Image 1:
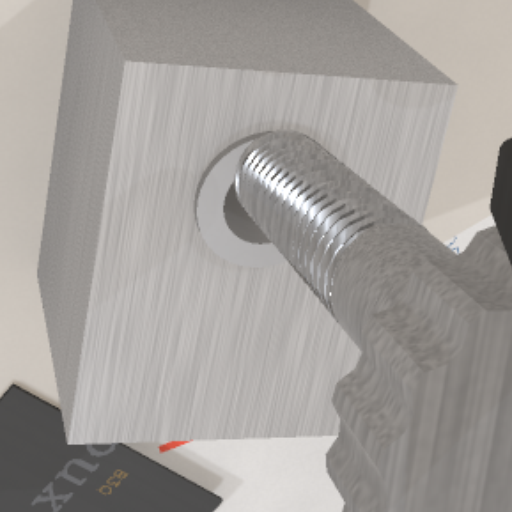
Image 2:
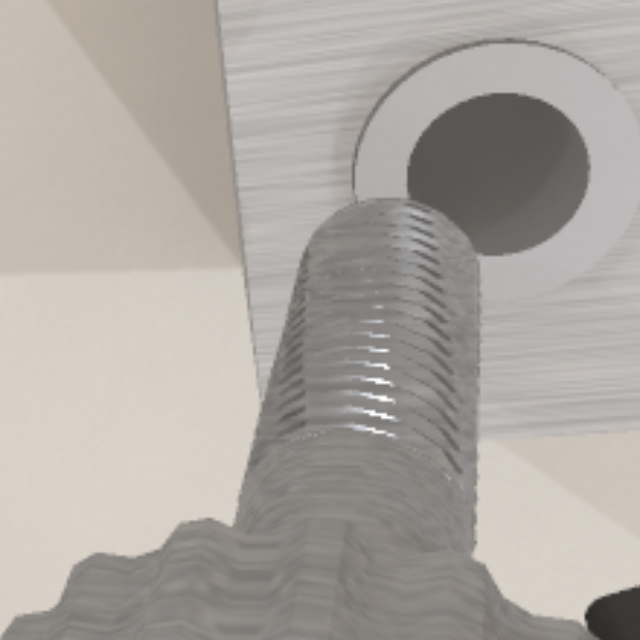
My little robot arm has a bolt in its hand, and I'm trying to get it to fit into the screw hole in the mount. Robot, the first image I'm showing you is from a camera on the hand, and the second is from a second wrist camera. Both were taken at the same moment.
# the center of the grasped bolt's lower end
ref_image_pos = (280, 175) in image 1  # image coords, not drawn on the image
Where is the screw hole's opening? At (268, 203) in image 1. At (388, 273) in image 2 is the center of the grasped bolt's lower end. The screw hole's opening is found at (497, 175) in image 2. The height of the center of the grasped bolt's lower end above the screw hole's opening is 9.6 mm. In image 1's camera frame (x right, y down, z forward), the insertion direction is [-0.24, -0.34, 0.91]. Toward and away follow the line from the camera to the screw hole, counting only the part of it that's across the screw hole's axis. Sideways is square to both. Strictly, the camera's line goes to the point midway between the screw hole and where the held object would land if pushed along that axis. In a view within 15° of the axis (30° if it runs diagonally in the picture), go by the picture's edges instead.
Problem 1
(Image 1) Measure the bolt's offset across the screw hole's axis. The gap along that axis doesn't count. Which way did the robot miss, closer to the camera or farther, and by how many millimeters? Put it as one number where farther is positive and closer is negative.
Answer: -8.7 mm

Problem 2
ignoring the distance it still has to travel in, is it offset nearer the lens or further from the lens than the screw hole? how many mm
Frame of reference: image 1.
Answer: nearer the lens, 8.7 mm

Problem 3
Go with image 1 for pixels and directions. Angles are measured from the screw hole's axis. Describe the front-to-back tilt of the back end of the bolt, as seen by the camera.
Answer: Leaning toward the camera

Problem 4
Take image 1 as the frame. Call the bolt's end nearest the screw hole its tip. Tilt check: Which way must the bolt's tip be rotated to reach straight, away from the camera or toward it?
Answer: The tip must be rotated 9° toward the camera.
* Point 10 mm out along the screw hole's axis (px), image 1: (292, 241)
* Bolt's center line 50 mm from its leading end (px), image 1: (477, 370)
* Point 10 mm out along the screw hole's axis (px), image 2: (524, 218)
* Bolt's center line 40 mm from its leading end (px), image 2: (343, 592)
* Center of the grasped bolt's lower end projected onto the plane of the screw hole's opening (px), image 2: (372, 230)
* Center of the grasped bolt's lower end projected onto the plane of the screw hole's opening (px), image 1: (257, 141)
